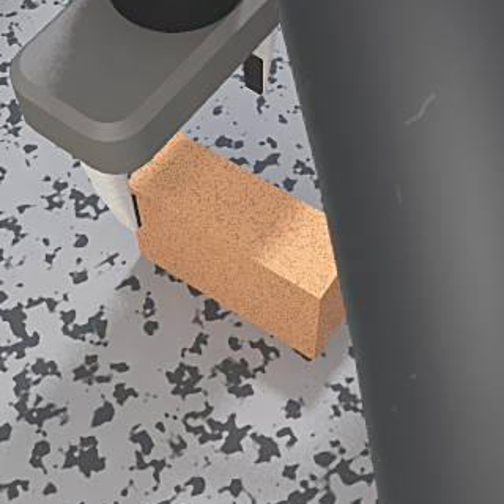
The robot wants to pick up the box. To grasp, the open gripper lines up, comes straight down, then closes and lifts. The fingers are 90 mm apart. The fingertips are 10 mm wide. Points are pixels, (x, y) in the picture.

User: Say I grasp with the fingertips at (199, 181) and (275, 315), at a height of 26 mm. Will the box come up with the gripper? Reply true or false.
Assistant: false
